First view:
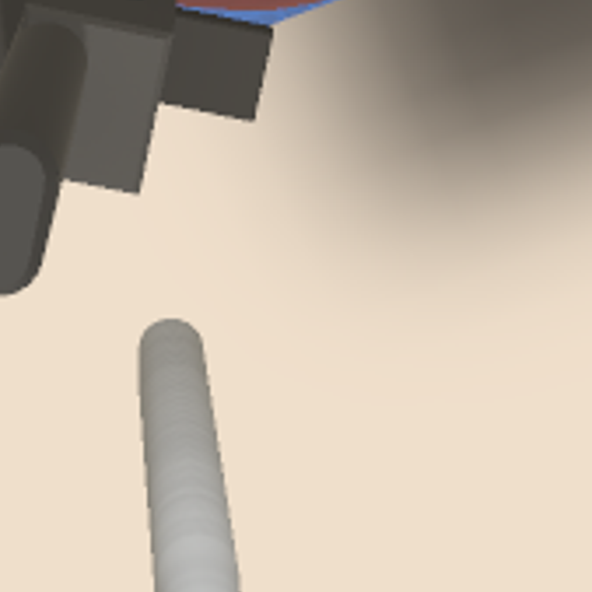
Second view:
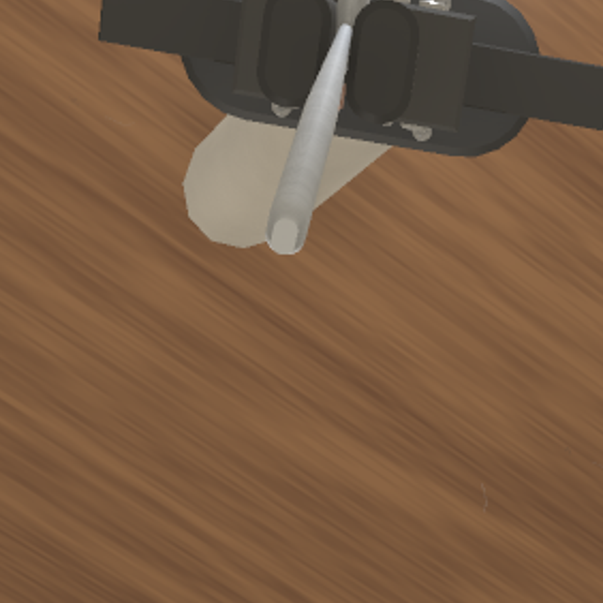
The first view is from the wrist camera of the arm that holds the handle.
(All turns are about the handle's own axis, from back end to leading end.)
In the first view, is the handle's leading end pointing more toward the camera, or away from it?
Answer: away
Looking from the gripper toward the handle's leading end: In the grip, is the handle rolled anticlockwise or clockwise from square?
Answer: anticlockwise
